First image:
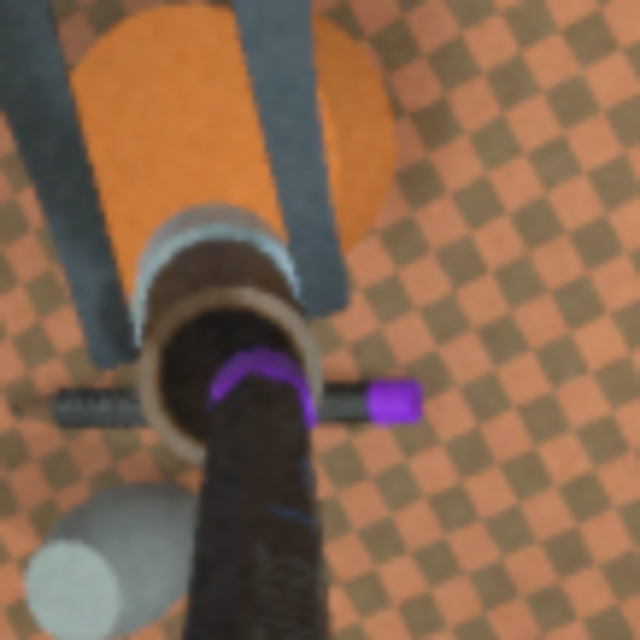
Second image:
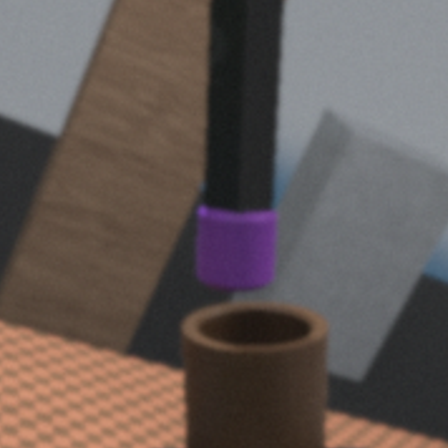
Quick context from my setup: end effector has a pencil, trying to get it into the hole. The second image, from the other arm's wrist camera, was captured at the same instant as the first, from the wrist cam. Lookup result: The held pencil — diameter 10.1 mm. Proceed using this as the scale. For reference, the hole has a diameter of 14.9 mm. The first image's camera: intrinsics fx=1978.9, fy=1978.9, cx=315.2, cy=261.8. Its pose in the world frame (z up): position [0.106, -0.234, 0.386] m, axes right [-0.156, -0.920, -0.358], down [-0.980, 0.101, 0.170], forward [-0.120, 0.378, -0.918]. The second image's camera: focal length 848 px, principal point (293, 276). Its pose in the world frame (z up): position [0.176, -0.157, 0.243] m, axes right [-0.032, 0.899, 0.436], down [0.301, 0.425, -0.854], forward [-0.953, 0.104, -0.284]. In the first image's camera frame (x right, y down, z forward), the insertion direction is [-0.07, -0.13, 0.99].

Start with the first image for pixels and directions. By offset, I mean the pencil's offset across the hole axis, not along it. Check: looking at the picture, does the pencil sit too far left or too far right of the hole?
Too far right

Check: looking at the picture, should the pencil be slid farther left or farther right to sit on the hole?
Farther left

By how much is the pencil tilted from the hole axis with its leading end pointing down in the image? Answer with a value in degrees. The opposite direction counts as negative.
-1

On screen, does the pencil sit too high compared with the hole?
No

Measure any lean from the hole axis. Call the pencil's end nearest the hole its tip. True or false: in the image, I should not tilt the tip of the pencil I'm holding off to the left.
False
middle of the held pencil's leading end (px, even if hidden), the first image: (261, 397)
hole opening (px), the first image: (230, 378)
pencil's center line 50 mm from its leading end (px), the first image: (260, 537)
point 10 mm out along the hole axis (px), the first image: (233, 397)
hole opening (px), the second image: (255, 324)
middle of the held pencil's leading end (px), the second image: (235, 282)
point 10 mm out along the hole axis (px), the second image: (255, 251)
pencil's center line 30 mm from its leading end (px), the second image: (245, 48)
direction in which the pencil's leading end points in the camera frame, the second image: [-0.06, 0.96, 0.28]
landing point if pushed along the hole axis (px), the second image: (235, 320)
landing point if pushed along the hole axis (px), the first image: (259, 387)
